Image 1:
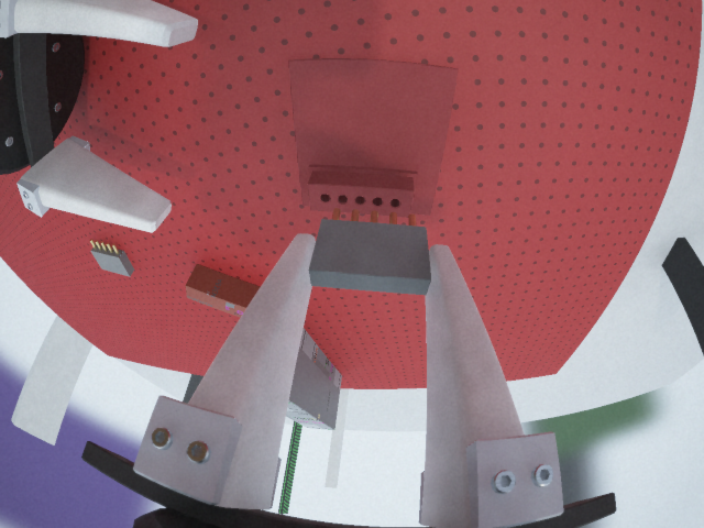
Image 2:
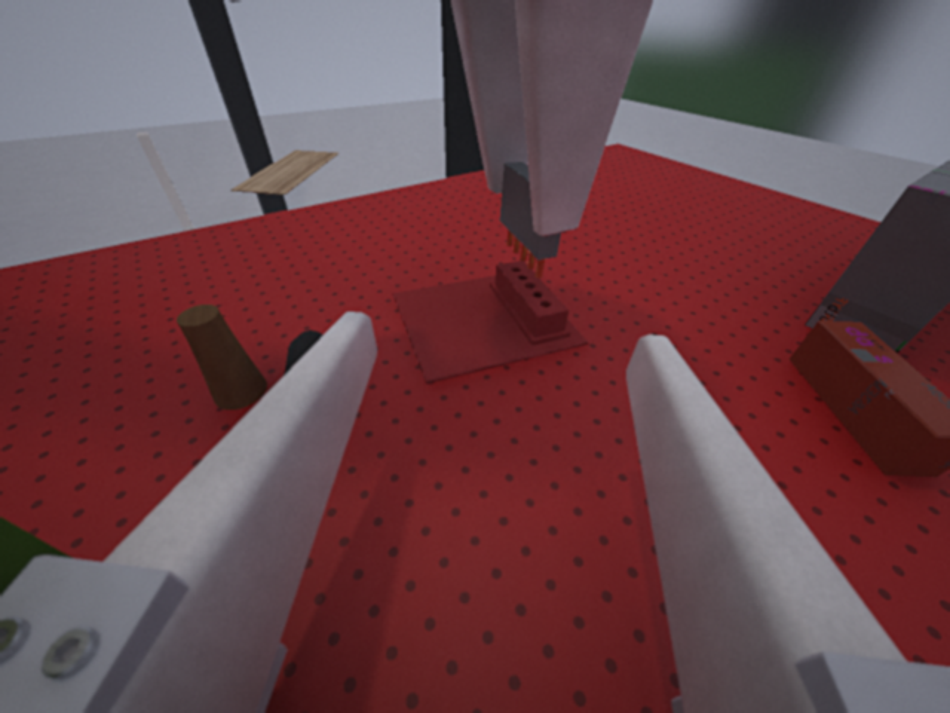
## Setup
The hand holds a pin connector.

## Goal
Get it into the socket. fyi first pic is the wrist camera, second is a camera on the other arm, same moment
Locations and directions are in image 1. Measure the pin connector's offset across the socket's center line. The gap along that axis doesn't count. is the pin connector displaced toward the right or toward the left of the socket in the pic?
toward the right
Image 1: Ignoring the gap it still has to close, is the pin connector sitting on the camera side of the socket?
Yes
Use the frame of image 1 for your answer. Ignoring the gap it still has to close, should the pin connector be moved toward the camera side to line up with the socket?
No
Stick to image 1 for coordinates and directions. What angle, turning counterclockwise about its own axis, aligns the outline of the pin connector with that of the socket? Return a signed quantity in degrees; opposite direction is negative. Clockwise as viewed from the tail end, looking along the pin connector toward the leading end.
0
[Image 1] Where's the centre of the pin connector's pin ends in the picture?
x=374, y=213
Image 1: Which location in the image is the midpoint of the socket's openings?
x=360, y=200
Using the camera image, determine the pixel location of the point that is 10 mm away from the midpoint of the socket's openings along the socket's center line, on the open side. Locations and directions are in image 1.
x=358, y=214
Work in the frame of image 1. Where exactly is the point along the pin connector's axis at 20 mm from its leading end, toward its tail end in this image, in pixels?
x=372, y=247
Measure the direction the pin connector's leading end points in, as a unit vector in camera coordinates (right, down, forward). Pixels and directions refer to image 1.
[0.10, -0.75, 0.65]
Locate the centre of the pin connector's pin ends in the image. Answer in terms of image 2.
x=523, y=259
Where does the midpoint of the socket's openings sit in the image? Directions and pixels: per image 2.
x=530, y=285
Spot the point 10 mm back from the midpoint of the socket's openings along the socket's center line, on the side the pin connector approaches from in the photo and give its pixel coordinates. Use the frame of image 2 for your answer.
x=532, y=266
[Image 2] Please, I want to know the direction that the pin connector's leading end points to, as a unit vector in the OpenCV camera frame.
[-0.04, 0.75, 0.67]
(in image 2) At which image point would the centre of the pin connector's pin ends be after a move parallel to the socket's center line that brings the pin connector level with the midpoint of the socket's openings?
x=521, y=278
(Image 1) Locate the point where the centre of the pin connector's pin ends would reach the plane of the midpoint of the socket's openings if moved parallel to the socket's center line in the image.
x=375, y=199
